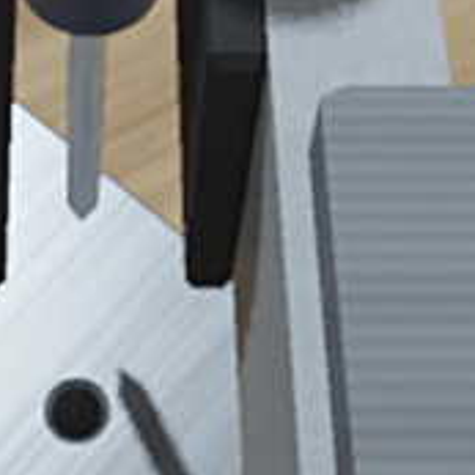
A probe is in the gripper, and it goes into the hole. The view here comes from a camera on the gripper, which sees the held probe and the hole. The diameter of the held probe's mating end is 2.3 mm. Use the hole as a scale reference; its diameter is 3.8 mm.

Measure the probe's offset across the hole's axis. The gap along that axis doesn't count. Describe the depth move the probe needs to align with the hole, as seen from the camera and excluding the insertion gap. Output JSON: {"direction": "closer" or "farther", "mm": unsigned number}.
{"direction": "closer", "mm": 9.0}

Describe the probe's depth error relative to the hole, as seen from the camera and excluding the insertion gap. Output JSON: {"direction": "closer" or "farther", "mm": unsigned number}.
{"direction": "farther", "mm": 9.0}

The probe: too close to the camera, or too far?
Too far

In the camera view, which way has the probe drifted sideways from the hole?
To the right

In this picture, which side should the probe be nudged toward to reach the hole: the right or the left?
It should be nudged toward the left.

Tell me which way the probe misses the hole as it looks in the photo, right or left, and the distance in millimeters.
Right, 0.6 millimeters
